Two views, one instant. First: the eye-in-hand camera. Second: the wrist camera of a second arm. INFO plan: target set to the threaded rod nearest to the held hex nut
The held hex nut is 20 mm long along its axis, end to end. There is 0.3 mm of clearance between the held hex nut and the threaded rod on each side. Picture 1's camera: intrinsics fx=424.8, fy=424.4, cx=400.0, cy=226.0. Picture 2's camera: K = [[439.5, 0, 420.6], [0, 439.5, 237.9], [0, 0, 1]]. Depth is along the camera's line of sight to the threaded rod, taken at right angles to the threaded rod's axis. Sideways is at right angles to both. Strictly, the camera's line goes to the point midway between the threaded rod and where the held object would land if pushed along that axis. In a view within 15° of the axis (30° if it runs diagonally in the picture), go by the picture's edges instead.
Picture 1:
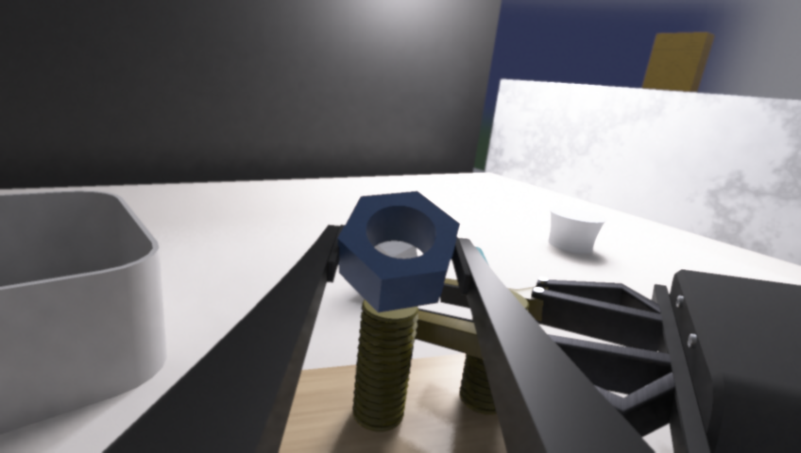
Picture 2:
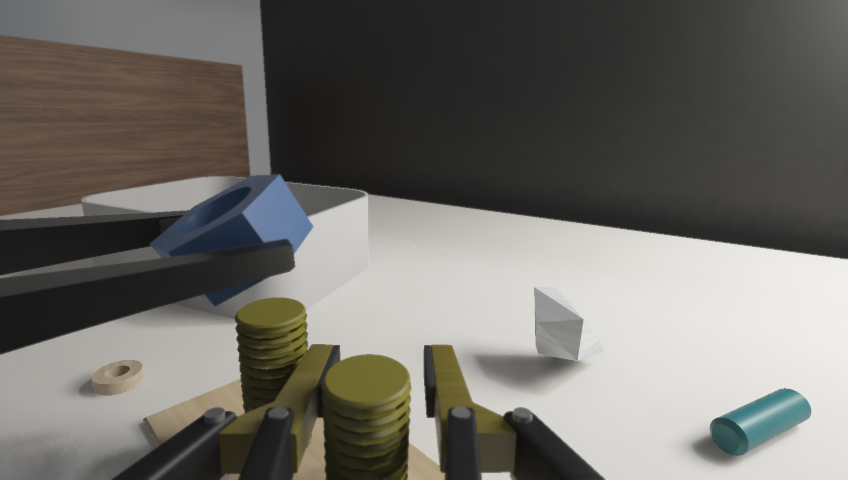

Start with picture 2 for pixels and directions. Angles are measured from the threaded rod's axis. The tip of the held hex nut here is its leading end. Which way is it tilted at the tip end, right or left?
right

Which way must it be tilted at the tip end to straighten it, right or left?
left

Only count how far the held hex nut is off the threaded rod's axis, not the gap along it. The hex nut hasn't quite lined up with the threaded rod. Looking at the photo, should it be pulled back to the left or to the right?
It should be pulled back to the right.

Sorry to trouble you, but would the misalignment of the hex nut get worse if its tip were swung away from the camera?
Yes

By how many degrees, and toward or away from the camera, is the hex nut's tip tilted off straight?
4 degrees, away from the camera.

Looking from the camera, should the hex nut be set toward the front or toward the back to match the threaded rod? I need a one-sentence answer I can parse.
It should be set toward the back.

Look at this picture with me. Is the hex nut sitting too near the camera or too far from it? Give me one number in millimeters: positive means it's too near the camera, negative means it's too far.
+0.9 mm
